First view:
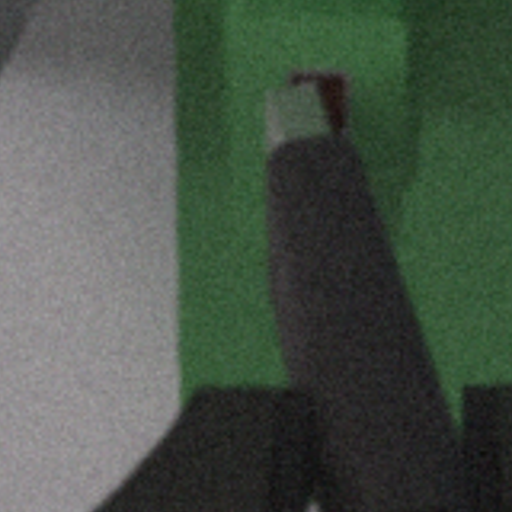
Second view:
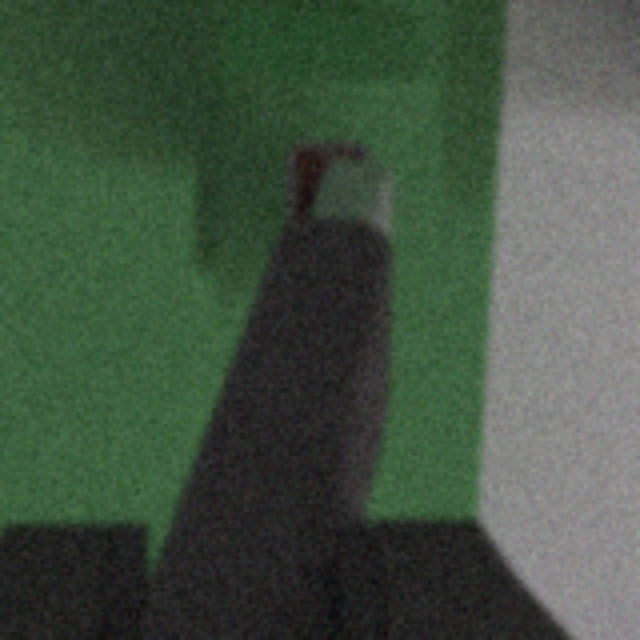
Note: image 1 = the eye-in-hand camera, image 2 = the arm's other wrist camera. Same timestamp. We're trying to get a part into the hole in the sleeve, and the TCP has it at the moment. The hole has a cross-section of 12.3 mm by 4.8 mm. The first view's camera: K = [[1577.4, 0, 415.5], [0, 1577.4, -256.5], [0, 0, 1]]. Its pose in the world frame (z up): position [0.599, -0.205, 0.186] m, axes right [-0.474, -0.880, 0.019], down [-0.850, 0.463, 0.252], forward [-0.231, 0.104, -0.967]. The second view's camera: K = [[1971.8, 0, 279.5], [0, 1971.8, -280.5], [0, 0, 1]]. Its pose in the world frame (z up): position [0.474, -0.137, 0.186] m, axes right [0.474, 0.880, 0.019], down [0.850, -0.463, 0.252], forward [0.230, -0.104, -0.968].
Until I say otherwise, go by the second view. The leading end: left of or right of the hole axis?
Right

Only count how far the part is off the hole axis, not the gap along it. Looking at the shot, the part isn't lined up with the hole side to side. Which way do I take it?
Left

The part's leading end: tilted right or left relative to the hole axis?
Right

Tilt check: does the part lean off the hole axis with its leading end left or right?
Right

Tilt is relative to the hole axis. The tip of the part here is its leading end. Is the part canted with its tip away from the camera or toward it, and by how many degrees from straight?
Tip away from the camera, 2°

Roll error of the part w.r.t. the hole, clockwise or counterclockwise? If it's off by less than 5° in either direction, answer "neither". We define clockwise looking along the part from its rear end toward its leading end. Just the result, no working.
neither

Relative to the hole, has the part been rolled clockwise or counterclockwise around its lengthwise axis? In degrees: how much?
Counterclockwise, 1°
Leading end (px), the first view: [291, 146]
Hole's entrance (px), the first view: [317, 135]
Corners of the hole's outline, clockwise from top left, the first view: [291, 73], [345, 73], [343, 197], [290, 196]
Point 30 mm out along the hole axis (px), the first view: [300, 340]
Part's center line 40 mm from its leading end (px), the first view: [377, 452]
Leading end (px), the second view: [360, 235]
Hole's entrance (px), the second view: [327, 226]
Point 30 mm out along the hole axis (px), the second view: [349, 484]
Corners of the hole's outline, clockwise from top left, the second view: [296, 148], [363, 149], [357, 302], [291, 301]
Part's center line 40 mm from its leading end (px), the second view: [253, 601]
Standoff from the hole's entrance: 1.7 mm
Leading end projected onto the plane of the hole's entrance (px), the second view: [358, 224]
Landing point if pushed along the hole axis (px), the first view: [292, 137]

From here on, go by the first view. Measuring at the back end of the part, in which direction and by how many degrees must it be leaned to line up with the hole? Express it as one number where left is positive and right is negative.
+11°

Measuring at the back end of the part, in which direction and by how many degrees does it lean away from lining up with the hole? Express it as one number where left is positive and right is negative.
-11°
